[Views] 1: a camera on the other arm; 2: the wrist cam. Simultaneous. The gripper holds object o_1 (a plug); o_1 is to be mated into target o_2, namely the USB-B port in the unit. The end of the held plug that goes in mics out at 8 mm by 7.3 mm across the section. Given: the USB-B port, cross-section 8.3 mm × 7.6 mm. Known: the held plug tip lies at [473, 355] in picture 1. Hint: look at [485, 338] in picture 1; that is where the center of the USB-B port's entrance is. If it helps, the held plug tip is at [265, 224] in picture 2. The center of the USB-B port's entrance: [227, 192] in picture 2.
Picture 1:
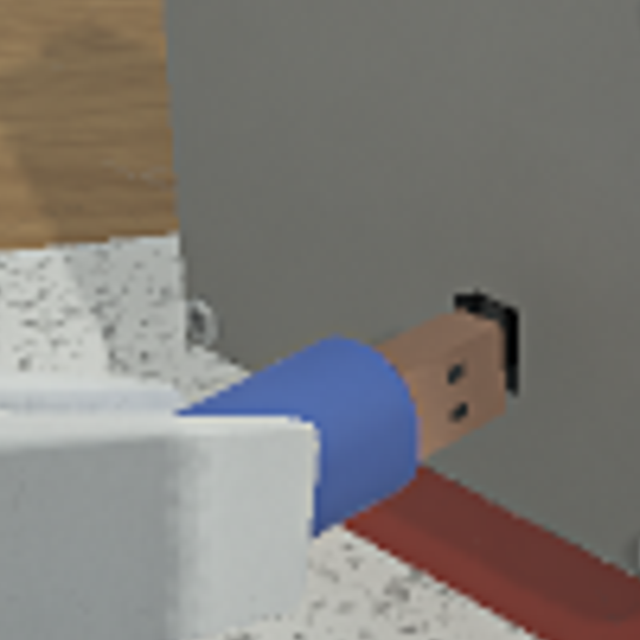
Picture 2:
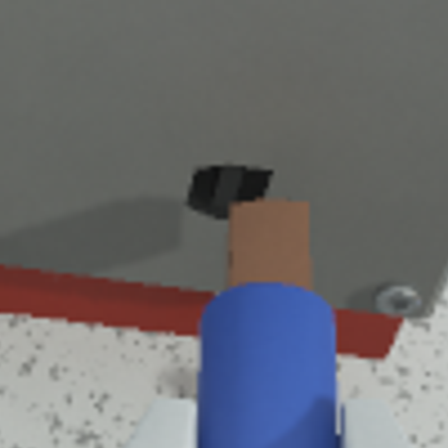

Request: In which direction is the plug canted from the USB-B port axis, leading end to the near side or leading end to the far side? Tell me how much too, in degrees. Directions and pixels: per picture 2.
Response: 0°

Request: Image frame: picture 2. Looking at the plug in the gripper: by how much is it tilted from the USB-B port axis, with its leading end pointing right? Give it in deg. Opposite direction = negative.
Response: 0
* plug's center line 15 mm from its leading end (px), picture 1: [340, 425]
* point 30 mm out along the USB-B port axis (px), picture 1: [216, 479]
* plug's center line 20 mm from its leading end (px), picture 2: [267, 393]
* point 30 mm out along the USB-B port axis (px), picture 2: [223, 446]
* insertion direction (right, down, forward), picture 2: [0.00, -0.76, 0.65]
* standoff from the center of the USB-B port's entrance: 5 mm
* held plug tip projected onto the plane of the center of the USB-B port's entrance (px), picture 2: [265, 185]
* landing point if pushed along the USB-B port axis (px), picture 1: [515, 333]

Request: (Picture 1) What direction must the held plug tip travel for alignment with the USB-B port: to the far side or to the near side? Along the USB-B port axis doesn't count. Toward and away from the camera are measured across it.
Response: far side

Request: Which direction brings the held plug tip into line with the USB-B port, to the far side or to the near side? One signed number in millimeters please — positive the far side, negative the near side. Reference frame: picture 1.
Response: 4
